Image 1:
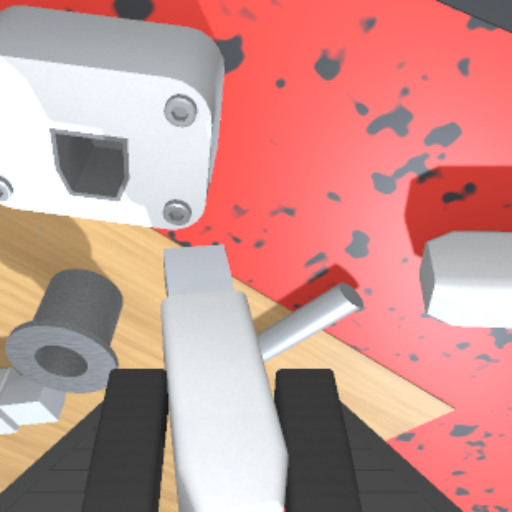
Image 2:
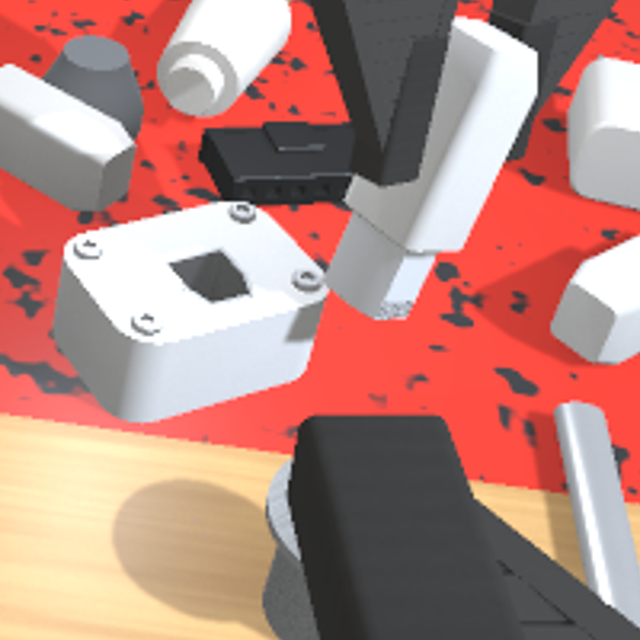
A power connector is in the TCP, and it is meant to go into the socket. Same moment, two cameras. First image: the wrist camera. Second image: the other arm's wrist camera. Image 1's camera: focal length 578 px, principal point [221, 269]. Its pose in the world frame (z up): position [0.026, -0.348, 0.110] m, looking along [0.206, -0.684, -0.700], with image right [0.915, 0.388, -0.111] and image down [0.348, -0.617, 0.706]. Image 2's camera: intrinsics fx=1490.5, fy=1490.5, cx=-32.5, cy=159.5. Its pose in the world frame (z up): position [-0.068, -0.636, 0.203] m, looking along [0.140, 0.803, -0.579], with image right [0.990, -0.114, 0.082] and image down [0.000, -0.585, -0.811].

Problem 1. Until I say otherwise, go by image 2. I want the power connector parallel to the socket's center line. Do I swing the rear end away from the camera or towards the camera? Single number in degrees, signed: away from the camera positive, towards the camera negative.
-13.5
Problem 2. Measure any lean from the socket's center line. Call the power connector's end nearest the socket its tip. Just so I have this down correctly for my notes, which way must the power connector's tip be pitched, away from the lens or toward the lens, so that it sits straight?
Away
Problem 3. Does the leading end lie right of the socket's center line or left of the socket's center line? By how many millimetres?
Right, 29.1 mm
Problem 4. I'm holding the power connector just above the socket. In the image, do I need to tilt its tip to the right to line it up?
Yes
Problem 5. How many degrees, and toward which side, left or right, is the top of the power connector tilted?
7.4 degrees, right
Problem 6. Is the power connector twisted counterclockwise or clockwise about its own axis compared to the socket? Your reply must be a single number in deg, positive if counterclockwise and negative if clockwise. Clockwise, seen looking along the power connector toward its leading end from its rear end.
2.8
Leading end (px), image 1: [193, 269]
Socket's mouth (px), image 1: [91, 167]
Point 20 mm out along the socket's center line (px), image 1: [59, 236]
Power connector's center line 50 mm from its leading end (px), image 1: [232, 493]
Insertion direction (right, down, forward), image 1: [0.11, -0.71, 0.70]
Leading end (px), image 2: [367, 300]
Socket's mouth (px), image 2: [212, 277]
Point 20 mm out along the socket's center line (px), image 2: [231, 195]
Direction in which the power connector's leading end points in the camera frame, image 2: [-0.28, 0.87, 0.41]
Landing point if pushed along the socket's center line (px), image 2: [361, 317]
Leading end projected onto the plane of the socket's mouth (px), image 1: [196, 255]
